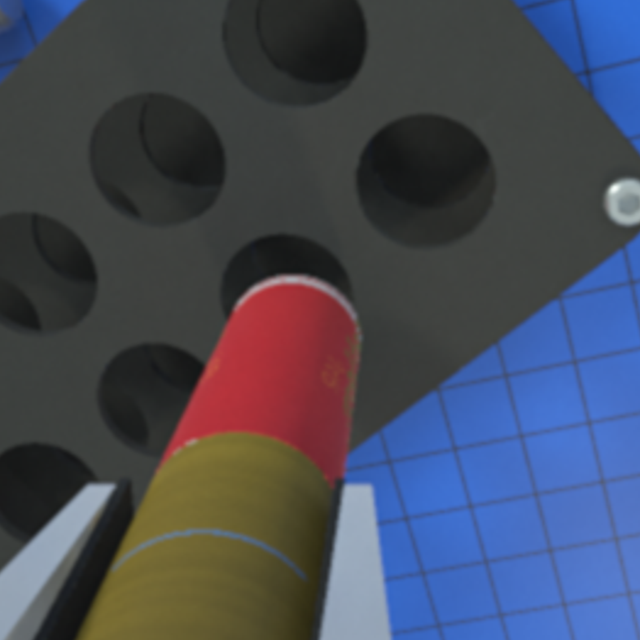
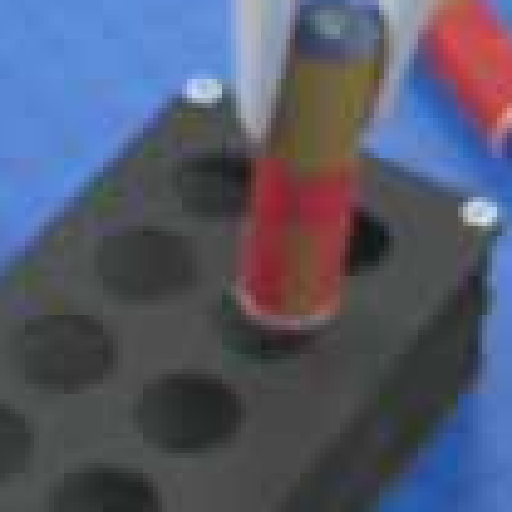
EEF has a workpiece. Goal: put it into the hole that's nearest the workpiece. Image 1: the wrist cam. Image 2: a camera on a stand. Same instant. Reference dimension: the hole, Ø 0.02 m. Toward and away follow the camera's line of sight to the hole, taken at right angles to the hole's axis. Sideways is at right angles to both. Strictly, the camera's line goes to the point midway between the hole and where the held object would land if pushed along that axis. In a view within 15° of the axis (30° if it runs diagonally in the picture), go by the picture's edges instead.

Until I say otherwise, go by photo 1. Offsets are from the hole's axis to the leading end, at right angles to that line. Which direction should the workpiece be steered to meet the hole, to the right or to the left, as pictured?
It should be steered to the left.
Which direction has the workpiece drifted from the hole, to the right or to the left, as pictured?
It has drifted to the right.
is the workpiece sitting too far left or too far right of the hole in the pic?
too far right
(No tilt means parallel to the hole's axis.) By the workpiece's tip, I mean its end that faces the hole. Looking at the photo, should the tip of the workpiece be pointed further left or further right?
It should be pointed further right.
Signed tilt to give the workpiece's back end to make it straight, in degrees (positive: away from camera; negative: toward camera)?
+2°
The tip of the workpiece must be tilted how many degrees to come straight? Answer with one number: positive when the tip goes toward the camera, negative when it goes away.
+2°
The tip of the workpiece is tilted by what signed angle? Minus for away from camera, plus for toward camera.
-2°
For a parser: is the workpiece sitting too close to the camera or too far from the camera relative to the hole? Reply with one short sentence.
It is too far from the camera.
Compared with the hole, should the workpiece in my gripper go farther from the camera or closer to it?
It should go closer to the camera.
